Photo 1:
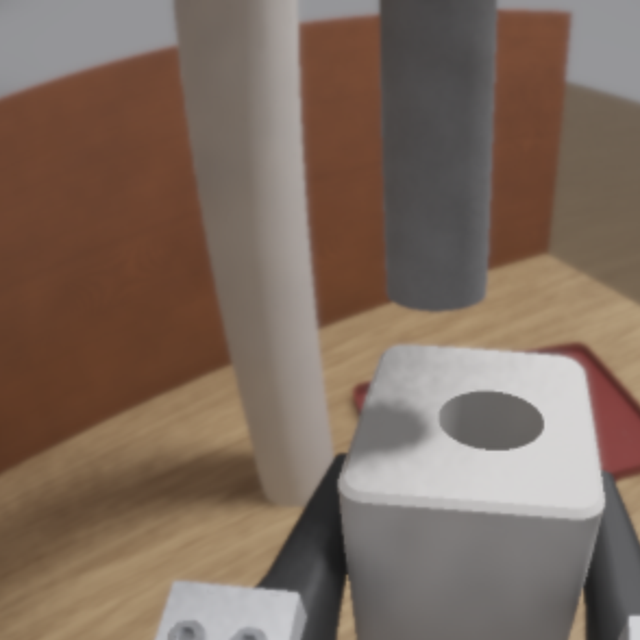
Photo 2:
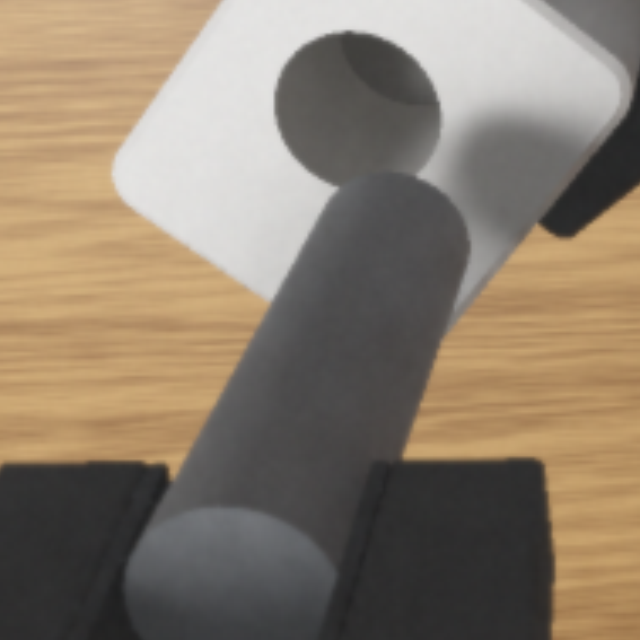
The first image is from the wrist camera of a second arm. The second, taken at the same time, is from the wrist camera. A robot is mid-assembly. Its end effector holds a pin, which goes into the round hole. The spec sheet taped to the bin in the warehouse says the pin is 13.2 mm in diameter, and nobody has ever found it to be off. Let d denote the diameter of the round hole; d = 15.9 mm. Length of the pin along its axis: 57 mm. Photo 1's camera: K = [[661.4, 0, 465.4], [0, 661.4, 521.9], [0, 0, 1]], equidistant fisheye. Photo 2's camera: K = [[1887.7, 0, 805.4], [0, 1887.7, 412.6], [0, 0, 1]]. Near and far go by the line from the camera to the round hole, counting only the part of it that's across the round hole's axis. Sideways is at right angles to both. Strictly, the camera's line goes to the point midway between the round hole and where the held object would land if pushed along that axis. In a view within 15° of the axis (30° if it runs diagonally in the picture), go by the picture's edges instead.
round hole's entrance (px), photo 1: (491, 418)
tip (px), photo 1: (436, 291)
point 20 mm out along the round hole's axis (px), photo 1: (502, 295)
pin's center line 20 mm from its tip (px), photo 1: (437, 144)
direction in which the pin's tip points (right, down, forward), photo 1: [-0.02, 0.73, 0.68]
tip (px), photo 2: (393, 243)
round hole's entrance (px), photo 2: (357, 113)
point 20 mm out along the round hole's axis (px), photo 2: (308, 184)
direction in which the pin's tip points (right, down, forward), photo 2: [-0.03, -0.46, 0.89]
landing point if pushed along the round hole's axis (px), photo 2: (433, 167)
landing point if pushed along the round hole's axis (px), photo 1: (433, 415)
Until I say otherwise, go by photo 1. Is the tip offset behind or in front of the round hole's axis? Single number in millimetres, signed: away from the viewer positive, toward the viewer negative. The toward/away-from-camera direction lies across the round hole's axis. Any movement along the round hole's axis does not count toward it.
0.1
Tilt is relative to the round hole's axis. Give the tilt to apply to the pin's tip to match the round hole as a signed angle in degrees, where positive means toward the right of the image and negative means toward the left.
-1.6°
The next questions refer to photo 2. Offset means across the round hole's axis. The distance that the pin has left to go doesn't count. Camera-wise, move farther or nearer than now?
Nearer
